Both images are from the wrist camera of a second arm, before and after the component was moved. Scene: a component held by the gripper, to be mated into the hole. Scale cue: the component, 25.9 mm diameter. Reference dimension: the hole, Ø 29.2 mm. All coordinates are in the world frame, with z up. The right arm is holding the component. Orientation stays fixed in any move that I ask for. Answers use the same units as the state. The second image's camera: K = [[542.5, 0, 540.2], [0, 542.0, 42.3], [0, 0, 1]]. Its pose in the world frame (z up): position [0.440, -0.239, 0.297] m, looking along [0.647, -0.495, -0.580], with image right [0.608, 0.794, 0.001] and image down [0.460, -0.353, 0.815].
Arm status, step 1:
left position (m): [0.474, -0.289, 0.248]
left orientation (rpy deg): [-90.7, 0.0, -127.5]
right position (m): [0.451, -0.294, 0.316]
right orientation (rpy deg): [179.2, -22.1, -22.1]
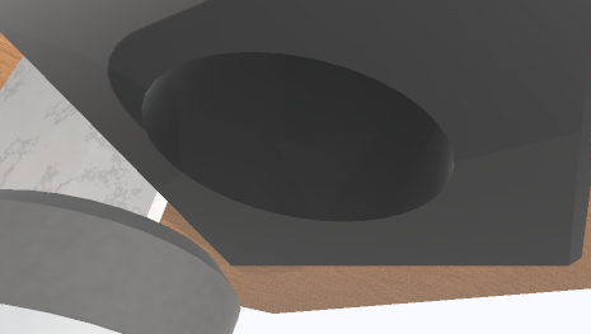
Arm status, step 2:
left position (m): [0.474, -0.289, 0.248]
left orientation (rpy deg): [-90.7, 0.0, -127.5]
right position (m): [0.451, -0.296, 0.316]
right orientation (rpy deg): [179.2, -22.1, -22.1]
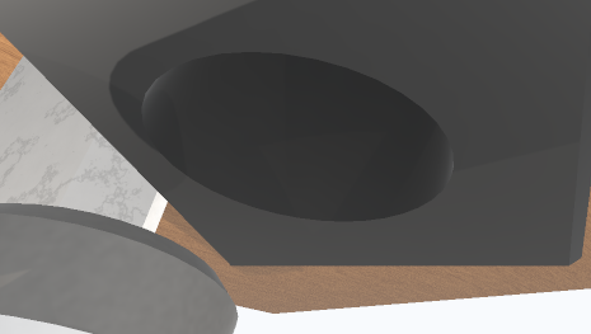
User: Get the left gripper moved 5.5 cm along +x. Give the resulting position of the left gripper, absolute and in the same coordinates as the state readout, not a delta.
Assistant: [0.529, -0.289, 0.248]
